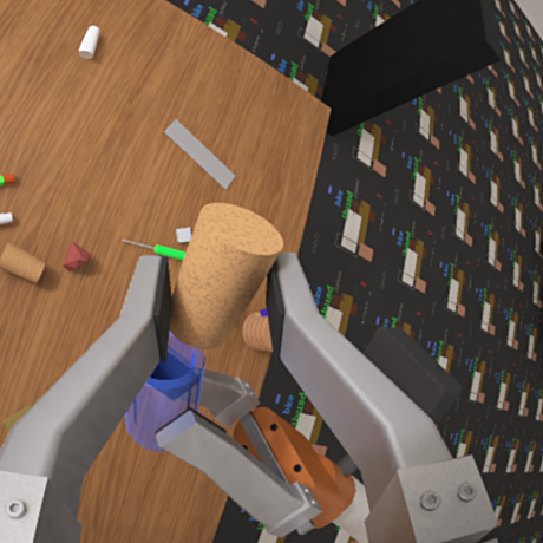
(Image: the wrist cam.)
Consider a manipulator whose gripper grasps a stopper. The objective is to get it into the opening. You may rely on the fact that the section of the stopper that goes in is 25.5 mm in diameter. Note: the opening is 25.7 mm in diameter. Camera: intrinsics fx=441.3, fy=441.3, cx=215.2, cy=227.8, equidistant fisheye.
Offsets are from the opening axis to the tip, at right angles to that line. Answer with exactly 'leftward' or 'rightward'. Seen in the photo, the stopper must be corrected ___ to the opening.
leftward
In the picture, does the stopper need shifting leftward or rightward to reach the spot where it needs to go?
It needs shifting leftward.
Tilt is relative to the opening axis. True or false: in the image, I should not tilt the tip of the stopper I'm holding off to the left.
True
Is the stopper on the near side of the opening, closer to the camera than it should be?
Yes
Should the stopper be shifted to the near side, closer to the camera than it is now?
No
